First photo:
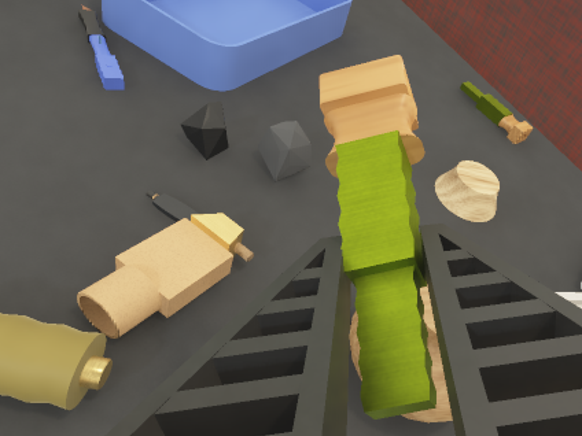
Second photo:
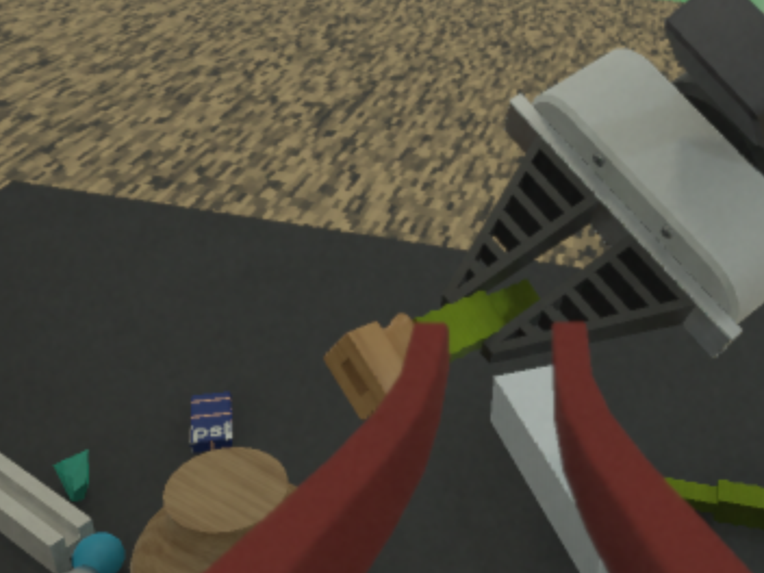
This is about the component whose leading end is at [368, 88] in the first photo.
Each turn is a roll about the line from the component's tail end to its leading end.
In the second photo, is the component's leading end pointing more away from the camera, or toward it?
Toward
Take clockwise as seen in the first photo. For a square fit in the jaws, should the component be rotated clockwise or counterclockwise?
Clockwise
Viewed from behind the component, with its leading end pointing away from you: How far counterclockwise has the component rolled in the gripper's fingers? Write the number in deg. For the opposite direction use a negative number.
+10.0
